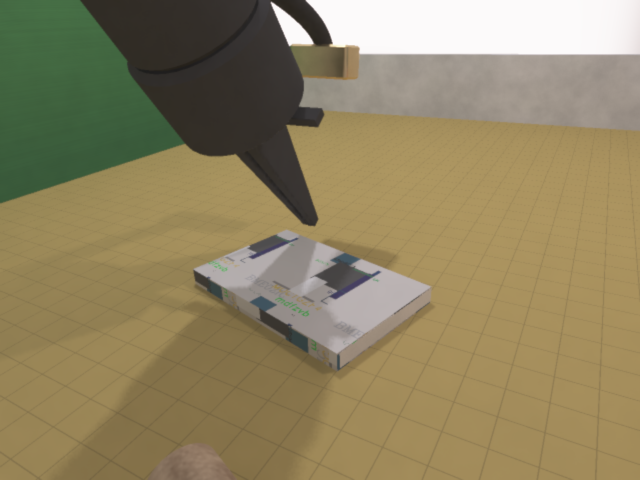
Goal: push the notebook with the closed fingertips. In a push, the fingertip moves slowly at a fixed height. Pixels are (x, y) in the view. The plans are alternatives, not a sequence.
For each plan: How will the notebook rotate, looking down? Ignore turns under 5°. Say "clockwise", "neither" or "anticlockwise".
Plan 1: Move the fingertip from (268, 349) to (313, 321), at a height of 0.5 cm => anticlockwise
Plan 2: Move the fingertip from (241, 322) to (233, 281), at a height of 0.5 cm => clockwise
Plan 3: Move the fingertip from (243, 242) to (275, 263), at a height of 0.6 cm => neither
